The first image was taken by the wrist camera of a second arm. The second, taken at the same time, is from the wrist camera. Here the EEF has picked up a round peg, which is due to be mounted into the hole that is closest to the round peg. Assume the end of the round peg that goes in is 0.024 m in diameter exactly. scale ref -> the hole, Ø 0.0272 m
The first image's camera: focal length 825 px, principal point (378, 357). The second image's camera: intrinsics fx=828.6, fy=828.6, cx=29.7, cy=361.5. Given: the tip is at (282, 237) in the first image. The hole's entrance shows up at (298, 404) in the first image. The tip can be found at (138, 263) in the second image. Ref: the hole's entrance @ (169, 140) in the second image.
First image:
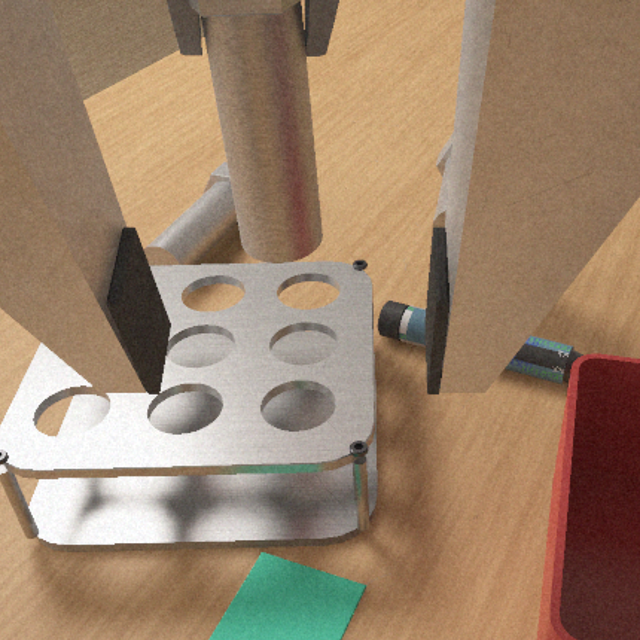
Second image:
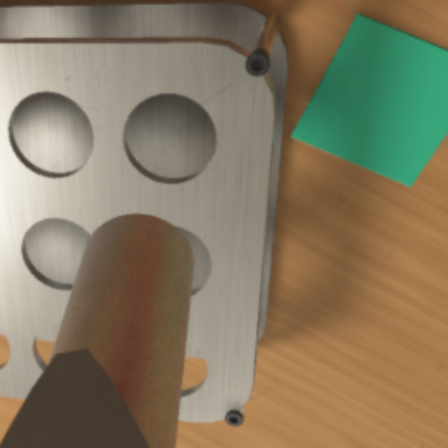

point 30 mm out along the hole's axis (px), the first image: (290, 339)
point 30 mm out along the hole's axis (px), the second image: (146, 184)
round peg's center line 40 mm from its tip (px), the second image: (114, 376)
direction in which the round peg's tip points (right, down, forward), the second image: [0.21, -0.60, 0.78]
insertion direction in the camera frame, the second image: [0.32, -0.58, 0.75]
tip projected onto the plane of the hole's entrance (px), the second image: (195, 134)
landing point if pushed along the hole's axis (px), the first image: (302, 419)
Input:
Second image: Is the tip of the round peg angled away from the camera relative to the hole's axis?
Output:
yes
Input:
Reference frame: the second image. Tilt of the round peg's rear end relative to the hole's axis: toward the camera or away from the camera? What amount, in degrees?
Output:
toward, 2 deg
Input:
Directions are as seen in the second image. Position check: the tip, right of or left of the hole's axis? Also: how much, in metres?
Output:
right, 0.0061 m
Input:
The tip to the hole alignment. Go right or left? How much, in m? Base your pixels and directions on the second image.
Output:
left, 0.0061 m
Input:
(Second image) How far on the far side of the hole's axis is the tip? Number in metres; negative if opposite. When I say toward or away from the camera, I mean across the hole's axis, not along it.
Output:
-0.0047
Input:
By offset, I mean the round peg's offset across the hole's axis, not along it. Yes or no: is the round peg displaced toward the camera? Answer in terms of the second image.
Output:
Yes
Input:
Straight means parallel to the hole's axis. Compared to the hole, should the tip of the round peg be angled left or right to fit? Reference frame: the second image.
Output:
Right.
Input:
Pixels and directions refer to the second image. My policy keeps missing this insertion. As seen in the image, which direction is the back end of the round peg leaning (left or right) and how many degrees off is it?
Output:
Right, 6 degrees
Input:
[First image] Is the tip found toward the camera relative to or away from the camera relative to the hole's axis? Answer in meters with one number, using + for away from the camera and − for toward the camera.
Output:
-0.0077
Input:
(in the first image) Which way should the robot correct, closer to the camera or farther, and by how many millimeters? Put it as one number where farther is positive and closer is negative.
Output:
+7.7 mm
